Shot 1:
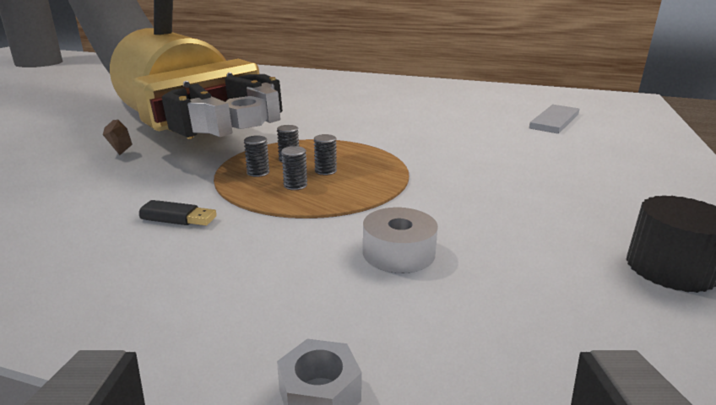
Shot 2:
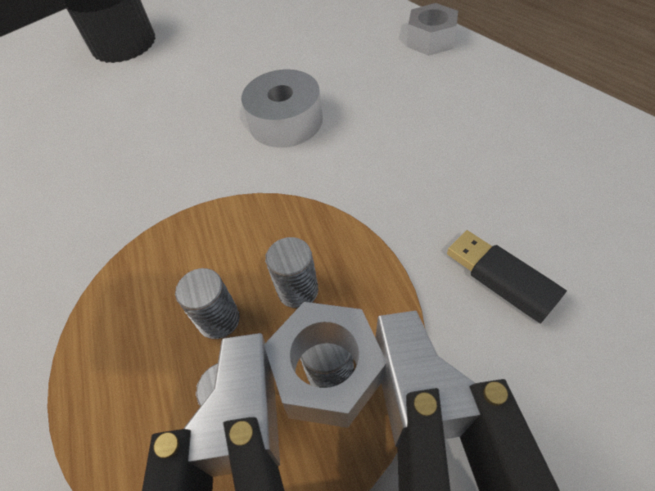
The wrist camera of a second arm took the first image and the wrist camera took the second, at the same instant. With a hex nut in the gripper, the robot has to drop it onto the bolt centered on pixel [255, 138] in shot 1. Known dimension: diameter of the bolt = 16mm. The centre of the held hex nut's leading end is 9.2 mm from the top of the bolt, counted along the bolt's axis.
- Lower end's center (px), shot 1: [246, 121]
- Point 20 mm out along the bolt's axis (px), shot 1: [252, 109]
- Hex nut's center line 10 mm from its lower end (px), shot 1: [244, 107]
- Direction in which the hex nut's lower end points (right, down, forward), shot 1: [0.03, 0.88, 0.47]
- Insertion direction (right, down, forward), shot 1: [-0.01, 0.90, 0.44]
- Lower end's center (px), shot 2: [326, 372]
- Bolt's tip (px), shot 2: [325, 346]
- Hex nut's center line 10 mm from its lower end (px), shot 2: [324, 358]
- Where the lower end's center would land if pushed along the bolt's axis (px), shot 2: [329, 383]
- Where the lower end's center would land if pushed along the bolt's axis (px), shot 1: [247, 134]

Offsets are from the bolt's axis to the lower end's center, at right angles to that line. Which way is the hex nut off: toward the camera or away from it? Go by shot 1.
Away from the camera, 10 mm.

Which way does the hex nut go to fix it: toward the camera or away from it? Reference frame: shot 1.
Toward the camera, 10 mm.

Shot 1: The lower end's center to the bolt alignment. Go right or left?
Right

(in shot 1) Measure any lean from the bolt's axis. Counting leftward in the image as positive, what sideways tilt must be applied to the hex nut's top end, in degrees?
-3°

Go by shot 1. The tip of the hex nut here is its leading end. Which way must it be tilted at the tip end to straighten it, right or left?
left
